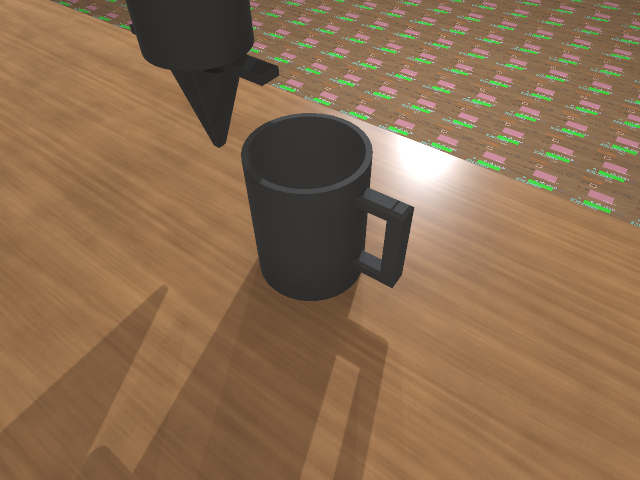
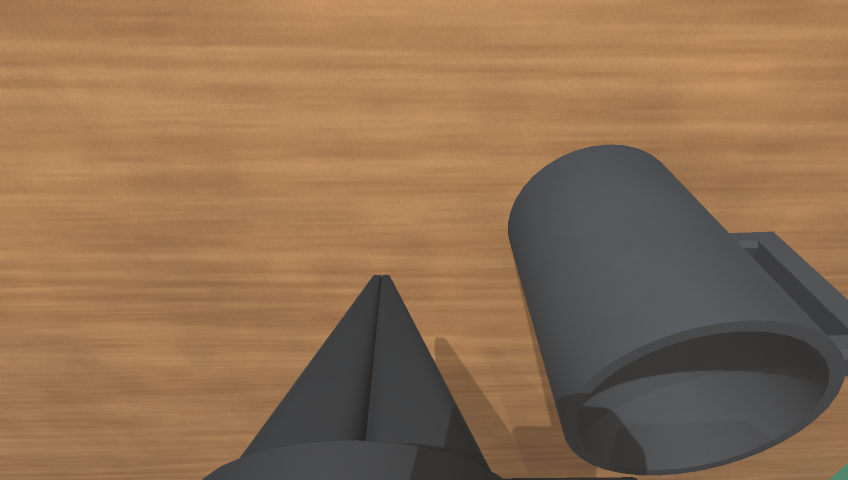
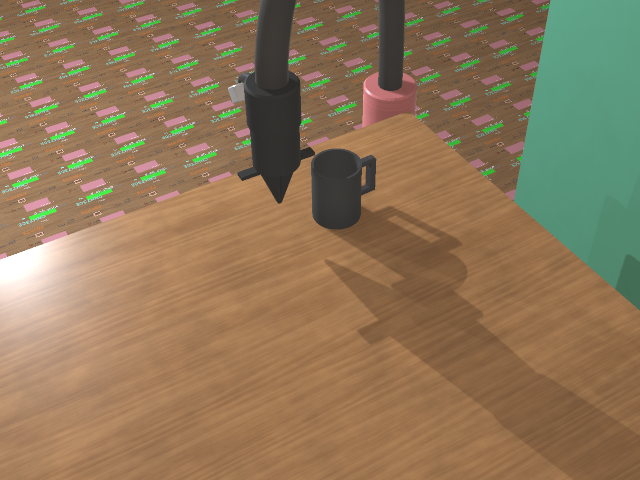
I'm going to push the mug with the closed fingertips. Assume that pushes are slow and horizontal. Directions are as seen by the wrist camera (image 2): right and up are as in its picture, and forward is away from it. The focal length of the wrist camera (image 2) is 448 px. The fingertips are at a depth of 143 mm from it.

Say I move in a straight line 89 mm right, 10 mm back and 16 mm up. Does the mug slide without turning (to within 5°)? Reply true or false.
false

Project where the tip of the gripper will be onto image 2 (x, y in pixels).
[678, 231]
